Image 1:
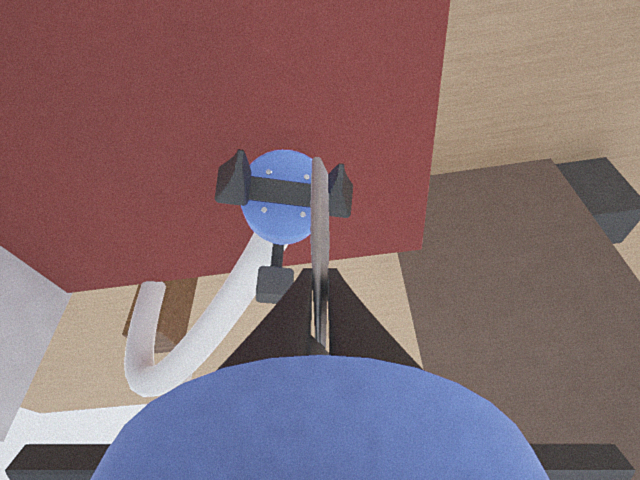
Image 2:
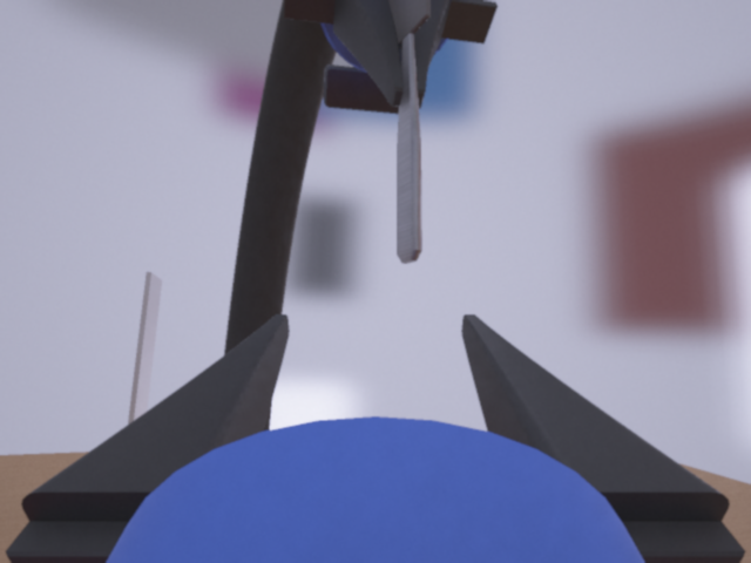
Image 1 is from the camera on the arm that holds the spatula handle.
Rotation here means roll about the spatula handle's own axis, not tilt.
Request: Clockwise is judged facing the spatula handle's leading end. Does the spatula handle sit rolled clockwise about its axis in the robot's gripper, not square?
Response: Yes
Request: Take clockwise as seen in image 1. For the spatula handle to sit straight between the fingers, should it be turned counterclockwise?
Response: No
